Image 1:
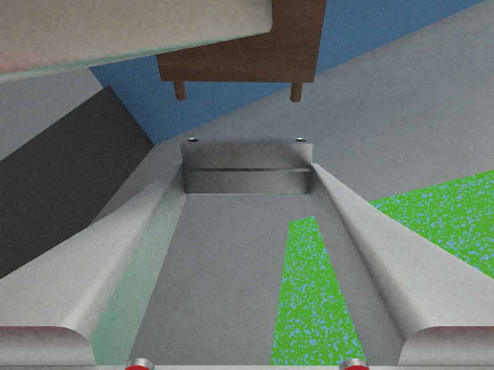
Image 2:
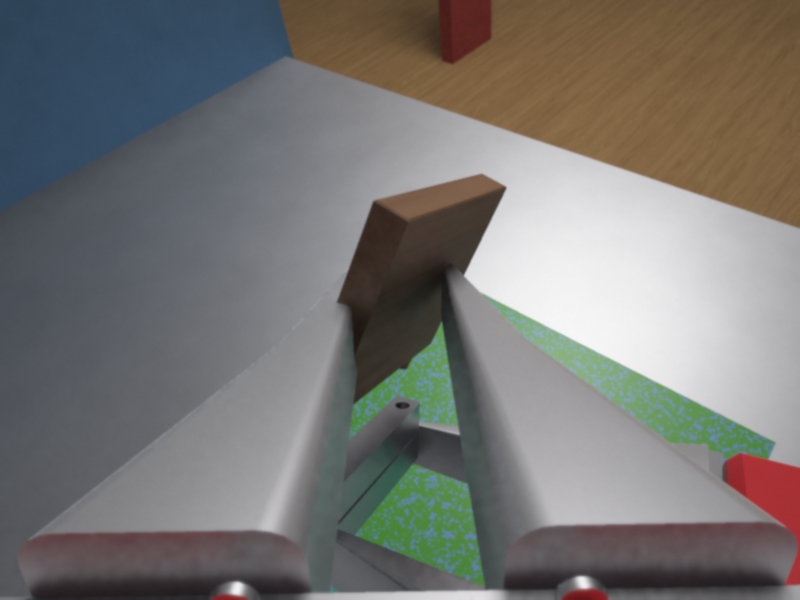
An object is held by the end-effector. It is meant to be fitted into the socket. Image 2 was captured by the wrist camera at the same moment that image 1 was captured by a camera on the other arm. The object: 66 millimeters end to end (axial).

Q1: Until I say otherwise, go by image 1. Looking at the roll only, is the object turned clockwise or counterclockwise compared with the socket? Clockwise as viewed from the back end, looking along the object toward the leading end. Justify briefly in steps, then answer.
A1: Across its leading end, its midline runs from (176, 99) to (300, 100)
Matched to the socket, that would run from (176, 100) to (300, 99)
So it's rolled about 2° clockwise
Answer: Clockwise
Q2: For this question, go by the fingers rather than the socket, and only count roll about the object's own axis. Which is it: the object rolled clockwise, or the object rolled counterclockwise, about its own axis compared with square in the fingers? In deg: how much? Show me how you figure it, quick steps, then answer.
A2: Across its leading end, its midline runs from (176, 99) to (300, 100)
Square in the fingers, that would run from (180, 118) to (289, 83)
So it's rolled about 32° clockwise
Answer: Clockwise, 32 degrees
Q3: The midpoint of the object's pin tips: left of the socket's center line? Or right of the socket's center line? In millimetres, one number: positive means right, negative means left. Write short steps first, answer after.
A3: Leading end at (238, 99), socket at (247, 140)
Gap along the axis ≈ 16.6 mm
Pushed straight in, it lands at (238, 140)
Its miss has a component of 8.3 px left
Scale that way ≈ 2.4 px/mm
Offset = 8.3 / 2.4 = 3.5 mm
Answer: -3.5
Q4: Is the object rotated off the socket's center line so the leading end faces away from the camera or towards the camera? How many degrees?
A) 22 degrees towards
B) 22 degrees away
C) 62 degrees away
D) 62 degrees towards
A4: B
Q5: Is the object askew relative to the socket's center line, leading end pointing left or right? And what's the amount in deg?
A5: 0 degrees
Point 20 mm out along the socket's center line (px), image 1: (247, 90)
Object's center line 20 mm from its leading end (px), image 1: (236, 50)
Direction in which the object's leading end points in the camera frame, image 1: [0.00, 0.68, 0.73]
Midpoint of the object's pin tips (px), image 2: (363, 396)
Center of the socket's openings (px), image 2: (368, 438)
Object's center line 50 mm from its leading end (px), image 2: (426, 250)
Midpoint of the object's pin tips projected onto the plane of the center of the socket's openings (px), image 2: (363, 444)
